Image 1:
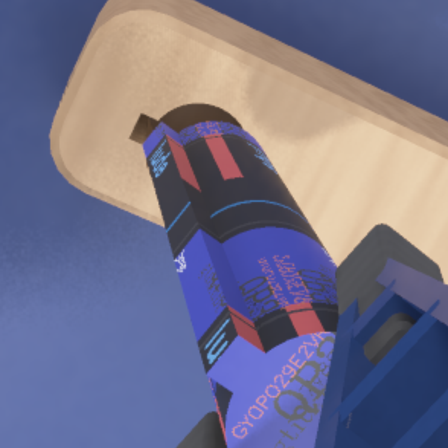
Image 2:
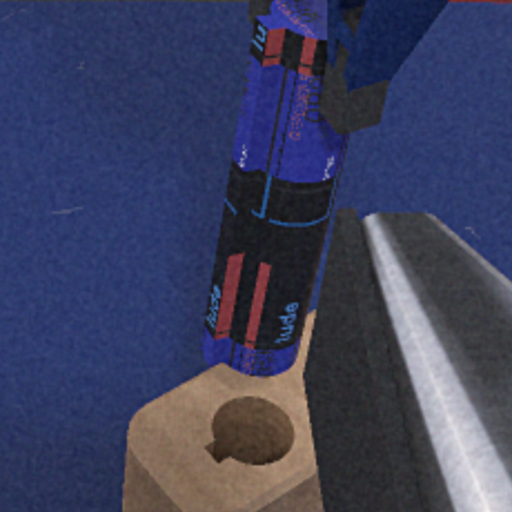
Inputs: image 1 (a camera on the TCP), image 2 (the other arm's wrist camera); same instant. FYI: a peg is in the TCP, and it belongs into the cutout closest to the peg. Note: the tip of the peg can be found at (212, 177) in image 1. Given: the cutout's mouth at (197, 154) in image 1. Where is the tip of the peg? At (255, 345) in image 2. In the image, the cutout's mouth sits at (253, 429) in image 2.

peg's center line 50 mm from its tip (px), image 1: (270, 308)
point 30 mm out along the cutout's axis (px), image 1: (201, 211)
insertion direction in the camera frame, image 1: [-0.10, -0.28, 0.96]
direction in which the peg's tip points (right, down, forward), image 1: [-0.19, -0.27, 0.94]
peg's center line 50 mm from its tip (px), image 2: (296, 143)
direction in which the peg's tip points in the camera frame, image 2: [-0.07, 0.81, 0.59]
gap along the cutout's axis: 23.9 mm
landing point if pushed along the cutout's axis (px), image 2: (242, 417)
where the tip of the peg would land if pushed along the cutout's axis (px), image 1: (208, 135)
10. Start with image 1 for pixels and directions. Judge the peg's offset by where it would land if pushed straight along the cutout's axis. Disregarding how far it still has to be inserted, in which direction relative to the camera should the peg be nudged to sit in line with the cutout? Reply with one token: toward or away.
away
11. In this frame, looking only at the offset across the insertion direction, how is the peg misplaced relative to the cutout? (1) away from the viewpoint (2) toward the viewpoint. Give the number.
2
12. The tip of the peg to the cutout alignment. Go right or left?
left
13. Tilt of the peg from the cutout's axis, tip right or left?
left
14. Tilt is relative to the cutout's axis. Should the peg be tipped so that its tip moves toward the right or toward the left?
Its tip should move toward the right.
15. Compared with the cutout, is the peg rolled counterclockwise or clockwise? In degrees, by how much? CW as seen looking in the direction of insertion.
clockwise, 13 deg
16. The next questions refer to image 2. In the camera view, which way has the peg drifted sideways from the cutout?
To the left
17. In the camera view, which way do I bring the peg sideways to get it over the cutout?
To the right
